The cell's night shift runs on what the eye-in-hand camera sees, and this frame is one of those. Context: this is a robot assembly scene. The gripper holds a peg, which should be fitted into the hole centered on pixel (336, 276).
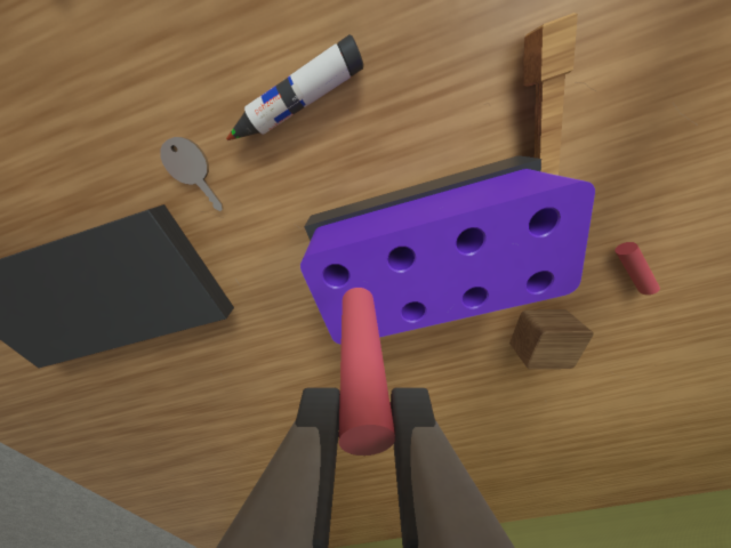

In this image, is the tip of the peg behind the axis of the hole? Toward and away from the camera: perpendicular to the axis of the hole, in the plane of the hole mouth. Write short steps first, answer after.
Tip at (357,300), hole at (336,276)
Gap along the axis ≈ 28.4 mm
Pushed straight in, it lands at (357,268)
Its miss has a component of 9.4 px toward the viewer
Scale that way ≈ 1.71 px/mm
Offset = 9.4 / 1.71 = 5.5 mm
Final answer: No

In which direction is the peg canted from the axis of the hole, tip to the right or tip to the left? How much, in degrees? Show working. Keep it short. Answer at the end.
Tip at (357,300)
50 mm back along its center line: (366,422)
If it were straight, that would be at (357,421)
The difference has a component of 8.6 px to the right
At about 4.15 px/mm, that's 8.6 / 4.15 = 2.1 mm
Its rear end leans asin(2.1 / 50) = 2° that way, so its tip points to the left
Final answer: 2° left
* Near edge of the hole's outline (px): (336,264)
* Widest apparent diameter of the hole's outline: 26 px
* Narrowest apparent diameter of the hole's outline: 22 px
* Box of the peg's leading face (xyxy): [342, 287, 373, 313]
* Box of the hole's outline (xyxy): [323, 264, 349, 287]
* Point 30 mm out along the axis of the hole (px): (330,312)
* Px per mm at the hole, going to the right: 1.9
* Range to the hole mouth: 13.2 cm
